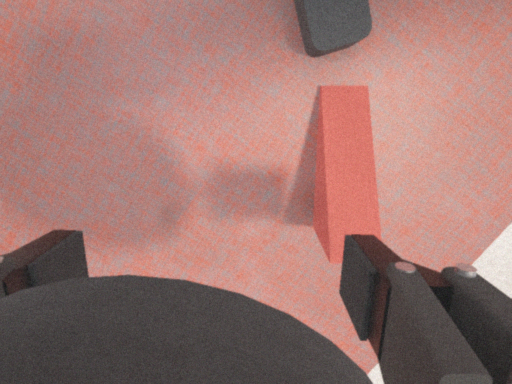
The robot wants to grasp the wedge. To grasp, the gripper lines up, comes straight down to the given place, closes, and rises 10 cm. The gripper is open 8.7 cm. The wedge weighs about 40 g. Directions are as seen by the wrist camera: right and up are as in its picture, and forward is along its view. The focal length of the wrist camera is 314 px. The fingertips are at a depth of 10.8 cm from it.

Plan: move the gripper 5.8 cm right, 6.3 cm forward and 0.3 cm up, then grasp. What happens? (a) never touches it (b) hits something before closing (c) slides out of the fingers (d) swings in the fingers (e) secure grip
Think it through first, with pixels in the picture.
Open fingertips: (257, 228) and (417, 231)
Their height above the table: 1.2 cm
Way in: clear.
The fingers overlap it by 3.2 cm from their tips.
Width at the pads: 2.3 cm
Once gripped, the pads press on it head-on.
Weight: about 40 g
Center of mass: (343, 187), 2.3 cm horizontally from the middle of where it's gripped
The pads can hold that.
Answer: e
